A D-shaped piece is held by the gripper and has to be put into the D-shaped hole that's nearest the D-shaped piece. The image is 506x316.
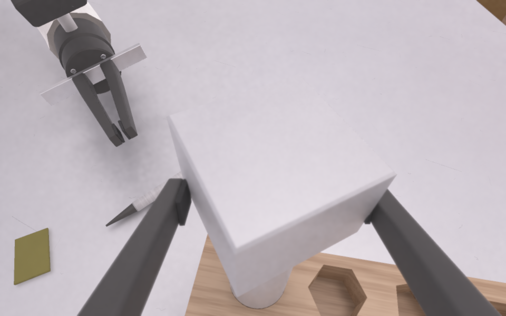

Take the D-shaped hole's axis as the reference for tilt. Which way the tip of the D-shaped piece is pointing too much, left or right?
It points too much to the left.
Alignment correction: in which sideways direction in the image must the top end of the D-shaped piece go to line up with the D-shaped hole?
Left
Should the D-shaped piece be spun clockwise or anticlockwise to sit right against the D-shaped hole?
clockwise
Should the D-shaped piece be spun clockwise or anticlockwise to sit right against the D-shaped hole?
clockwise
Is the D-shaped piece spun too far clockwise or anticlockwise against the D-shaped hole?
anticlockwise
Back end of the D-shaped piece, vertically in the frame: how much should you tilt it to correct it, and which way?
2°, down
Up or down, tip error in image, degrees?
Down 2°
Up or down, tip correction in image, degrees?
Up 2°
